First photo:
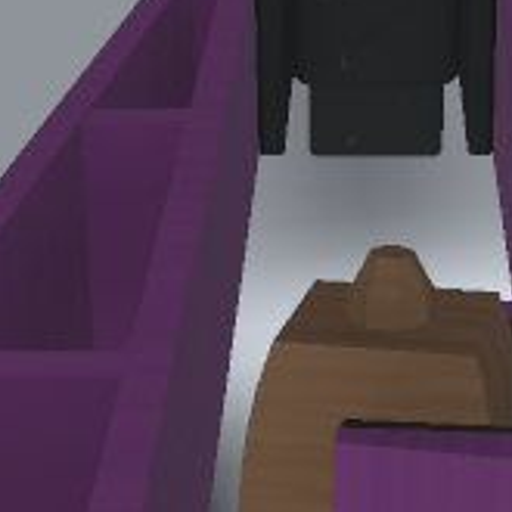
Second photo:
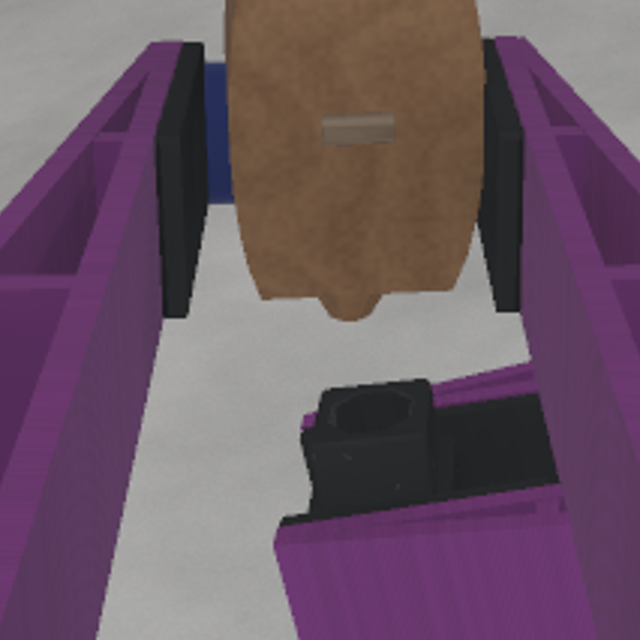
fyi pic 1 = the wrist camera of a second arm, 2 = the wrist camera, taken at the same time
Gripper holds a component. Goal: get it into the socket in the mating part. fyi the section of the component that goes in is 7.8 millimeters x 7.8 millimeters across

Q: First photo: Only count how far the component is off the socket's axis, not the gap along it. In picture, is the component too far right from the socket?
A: Yes
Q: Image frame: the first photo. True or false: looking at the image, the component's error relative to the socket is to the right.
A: True
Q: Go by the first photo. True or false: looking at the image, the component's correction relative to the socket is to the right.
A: False
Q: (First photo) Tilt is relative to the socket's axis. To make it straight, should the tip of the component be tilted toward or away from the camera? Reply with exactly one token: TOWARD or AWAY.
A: TOWARD
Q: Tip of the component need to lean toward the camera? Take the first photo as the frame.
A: Yes
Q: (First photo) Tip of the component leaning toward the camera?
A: No
